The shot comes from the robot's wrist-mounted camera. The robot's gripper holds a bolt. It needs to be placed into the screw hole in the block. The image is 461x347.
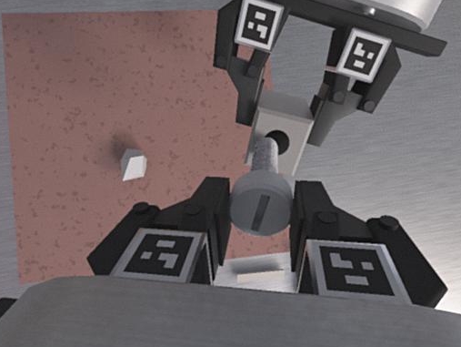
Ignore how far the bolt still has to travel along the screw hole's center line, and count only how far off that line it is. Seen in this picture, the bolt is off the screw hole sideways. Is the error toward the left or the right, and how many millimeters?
Toward the left, 5 mm
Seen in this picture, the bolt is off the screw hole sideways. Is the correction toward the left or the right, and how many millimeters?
Toward the right, 5 mm
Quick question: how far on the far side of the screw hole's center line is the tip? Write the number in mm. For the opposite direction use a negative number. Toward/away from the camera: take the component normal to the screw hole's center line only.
3
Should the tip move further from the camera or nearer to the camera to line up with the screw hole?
nearer
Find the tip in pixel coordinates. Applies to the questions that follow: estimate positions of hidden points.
(266, 148)
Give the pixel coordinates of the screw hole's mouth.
(276, 143)
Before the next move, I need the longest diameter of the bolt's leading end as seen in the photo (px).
23 px
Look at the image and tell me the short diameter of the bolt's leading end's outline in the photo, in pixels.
21 px
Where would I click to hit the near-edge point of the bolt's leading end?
(266, 137)
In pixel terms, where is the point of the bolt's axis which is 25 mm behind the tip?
(263, 170)
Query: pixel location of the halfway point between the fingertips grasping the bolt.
(260, 205)
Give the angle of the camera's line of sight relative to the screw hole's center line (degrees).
20.2 deg
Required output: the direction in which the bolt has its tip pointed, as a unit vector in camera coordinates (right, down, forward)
[0.13, -0.59, 0.79]
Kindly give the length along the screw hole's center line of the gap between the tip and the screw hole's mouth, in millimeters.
0 mm
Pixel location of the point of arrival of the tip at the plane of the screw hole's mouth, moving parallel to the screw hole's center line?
(266, 147)
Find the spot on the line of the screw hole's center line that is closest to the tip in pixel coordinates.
(276, 143)
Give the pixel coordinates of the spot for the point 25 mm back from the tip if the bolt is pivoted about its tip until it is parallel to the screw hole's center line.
(263, 169)
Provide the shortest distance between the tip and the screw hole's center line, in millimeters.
6 mm
